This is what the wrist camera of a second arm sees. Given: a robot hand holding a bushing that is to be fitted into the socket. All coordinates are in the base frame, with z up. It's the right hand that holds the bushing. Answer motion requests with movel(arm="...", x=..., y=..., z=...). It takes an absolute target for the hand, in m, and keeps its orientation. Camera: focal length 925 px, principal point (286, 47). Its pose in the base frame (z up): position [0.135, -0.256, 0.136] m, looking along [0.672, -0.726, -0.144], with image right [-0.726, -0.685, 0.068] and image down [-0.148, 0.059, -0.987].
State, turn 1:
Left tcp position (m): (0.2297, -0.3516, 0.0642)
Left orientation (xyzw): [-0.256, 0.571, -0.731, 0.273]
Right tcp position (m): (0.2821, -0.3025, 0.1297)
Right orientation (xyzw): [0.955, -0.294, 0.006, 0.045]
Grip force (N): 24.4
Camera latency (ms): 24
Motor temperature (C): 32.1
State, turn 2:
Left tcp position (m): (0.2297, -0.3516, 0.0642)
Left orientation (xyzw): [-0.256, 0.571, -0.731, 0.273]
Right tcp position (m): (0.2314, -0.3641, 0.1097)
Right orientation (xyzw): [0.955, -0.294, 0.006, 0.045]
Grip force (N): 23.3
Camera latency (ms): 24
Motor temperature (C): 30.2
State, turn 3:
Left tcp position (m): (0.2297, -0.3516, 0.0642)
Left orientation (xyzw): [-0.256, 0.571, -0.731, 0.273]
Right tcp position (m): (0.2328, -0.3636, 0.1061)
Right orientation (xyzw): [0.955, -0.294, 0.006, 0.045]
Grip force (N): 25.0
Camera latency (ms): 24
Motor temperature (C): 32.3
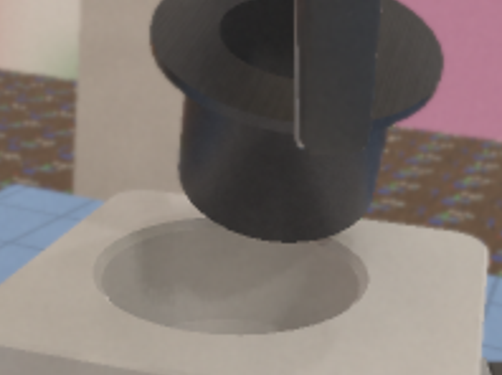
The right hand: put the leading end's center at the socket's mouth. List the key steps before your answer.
Now at (0.2328, -0.3636, 0.1061)
Move by (-0.0094, 0.0188, -0.0098)
x: 0.2328 - 0.0094 = 0.2234
y: -0.3636 + 0.0188 = -0.3448
z: 0.1061 - 0.0098 = 0.0963
So: movel(arm="right", x=0.2234, y=-0.3448, z=0.0963)
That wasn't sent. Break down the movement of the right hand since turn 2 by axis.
(0.0014, 0.0005, -0.0036)
